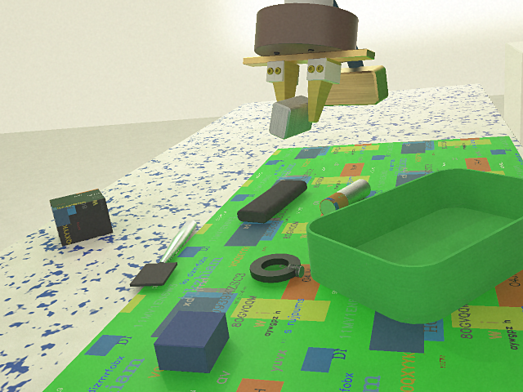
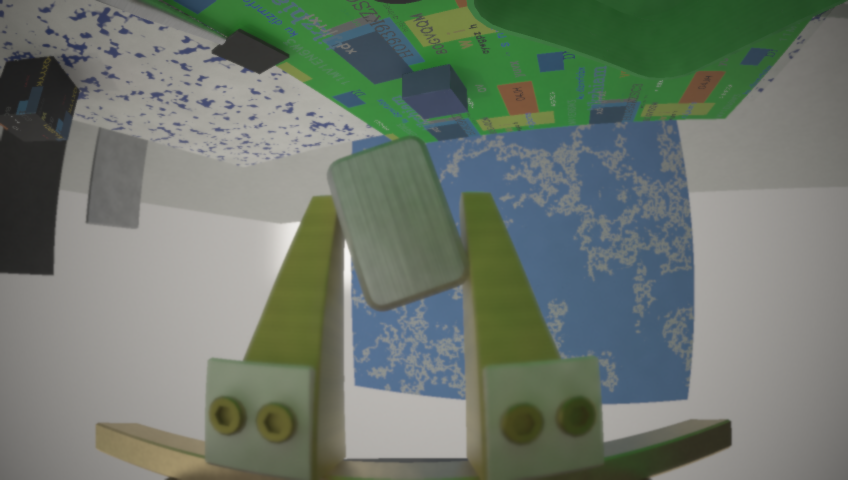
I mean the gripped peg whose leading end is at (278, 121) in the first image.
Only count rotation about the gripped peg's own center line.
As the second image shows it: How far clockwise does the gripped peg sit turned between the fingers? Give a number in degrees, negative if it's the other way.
-18
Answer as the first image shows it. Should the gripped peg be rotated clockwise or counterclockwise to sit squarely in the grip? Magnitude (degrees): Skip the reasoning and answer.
counterclockwise, 18°
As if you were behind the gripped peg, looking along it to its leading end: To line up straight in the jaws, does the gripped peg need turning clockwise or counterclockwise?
clockwise
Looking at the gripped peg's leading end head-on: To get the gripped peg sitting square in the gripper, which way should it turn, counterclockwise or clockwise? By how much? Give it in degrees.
counterclockwise, 18°
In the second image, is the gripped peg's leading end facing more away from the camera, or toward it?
away
